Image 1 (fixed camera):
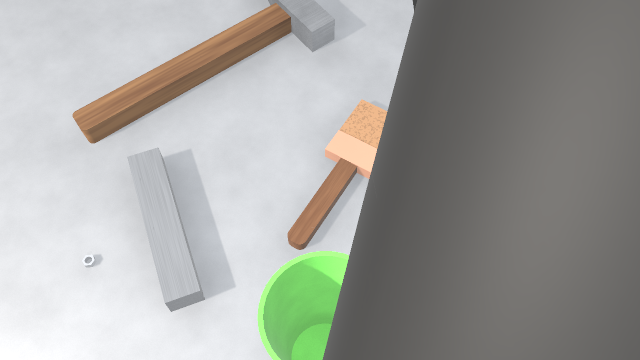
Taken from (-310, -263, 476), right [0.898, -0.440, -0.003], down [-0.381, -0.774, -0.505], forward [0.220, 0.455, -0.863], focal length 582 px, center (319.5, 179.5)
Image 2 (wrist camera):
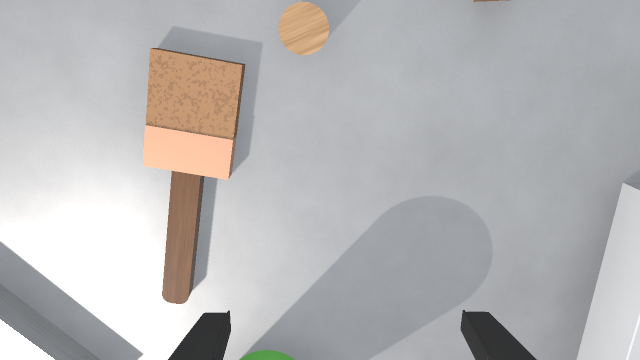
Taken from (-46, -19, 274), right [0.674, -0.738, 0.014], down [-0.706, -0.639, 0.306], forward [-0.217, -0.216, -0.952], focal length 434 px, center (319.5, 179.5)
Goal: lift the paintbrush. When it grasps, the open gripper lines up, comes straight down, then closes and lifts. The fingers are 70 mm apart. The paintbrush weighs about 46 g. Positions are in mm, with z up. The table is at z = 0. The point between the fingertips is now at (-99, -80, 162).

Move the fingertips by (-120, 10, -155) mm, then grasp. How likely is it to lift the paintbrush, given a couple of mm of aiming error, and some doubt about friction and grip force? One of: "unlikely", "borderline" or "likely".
likely

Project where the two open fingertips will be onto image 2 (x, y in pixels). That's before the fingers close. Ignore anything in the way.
(152, 285) and (252, 285)

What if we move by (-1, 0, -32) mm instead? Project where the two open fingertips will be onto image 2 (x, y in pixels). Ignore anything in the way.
(244, 269) and (432, 269)

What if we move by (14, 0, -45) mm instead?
(273, 228) and (451, 228)

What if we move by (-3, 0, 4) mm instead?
(221, 333) and (456, 332)

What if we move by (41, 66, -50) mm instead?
(184, 57) and (379, 58)

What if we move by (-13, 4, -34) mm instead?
(217, 281) and (400, 280)

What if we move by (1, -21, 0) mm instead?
(285, 355) and (508, 354)
